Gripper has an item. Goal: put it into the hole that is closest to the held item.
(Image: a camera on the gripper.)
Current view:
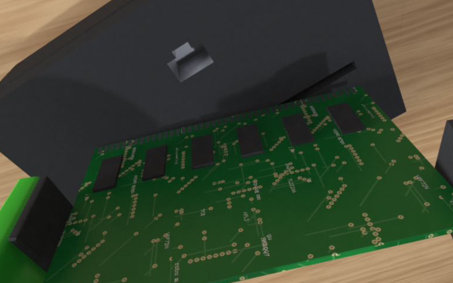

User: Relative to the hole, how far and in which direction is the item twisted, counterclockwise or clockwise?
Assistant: It's twisted 17° clockwise.
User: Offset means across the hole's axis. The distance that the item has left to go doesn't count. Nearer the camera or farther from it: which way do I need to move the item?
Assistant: Farther from it.
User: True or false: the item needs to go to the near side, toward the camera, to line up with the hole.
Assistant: False
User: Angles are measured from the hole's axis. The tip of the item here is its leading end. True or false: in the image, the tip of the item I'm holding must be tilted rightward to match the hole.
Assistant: False
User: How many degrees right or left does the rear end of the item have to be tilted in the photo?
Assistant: 4° right.
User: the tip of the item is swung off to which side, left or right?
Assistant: right
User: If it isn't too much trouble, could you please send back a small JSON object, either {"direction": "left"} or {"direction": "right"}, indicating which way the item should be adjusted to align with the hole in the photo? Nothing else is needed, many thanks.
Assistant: {"direction": "right"}
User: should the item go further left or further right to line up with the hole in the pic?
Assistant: further right
